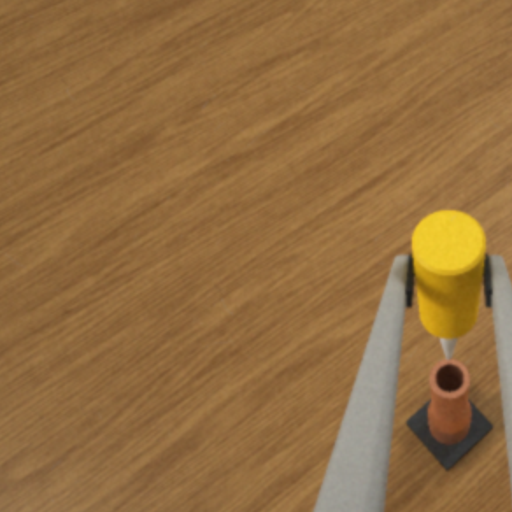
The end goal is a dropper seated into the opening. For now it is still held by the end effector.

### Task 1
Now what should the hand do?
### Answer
Move the dropper 1.0 mm away from the camera. Then push it straight in.
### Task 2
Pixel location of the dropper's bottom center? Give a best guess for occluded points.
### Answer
(448, 357)
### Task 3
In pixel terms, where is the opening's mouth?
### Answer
(449, 378)
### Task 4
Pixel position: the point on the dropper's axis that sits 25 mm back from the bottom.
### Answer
(448, 337)
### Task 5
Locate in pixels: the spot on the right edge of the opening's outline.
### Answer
(464, 378)
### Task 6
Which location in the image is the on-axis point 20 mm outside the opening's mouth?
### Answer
(449, 365)
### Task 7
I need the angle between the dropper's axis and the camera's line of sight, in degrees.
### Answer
18
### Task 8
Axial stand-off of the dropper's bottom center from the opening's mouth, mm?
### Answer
Hard to tell from this far: roughly 15 to 45 mm. A closer look would help.
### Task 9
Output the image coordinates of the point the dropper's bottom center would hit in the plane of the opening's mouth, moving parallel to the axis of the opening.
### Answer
(448, 380)
